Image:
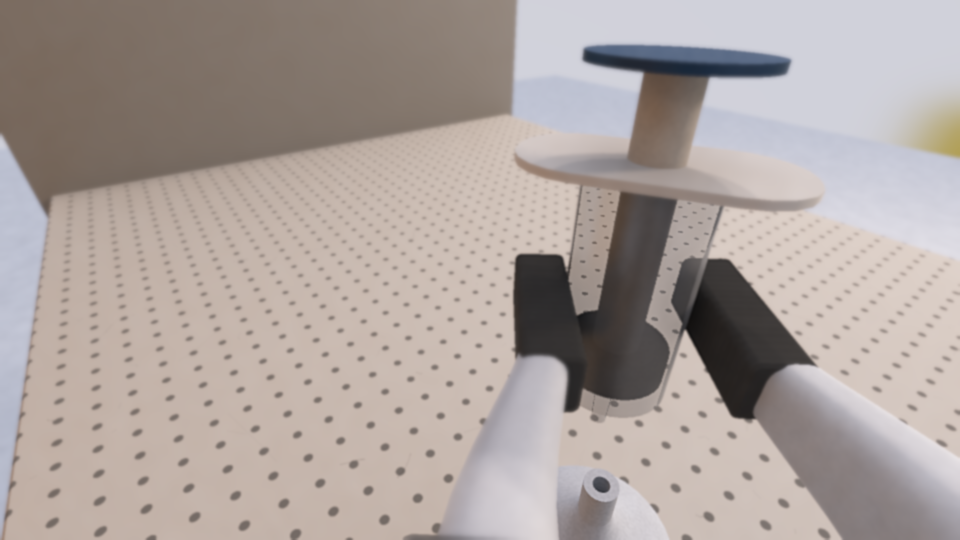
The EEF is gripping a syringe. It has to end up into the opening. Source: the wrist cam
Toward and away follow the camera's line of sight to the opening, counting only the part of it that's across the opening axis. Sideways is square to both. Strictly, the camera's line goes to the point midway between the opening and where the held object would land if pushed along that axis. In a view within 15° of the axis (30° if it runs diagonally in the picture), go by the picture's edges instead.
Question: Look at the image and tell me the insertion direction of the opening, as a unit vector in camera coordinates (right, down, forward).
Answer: [-0.01, 0.84, 0.54]
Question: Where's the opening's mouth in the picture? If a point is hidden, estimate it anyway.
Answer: [601, 484]
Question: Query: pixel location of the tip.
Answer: [598, 417]
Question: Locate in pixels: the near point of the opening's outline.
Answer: [599, 492]
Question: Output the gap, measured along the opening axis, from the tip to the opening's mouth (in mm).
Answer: 18.9 mm
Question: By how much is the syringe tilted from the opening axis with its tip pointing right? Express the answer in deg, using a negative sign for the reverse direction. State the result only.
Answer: 0
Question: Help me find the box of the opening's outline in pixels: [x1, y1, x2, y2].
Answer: [592, 476, 610, 492]
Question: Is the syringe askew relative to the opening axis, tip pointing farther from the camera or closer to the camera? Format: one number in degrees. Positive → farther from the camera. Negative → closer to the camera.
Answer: -2
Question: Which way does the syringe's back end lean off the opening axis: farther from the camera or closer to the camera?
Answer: farther
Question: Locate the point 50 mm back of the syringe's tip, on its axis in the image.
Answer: [647, 202]
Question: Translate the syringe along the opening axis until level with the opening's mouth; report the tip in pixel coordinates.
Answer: [586, 470]
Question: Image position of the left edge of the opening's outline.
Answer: [592, 481]
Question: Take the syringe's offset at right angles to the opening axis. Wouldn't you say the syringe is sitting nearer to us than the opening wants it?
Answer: No
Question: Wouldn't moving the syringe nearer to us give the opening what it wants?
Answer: Yes
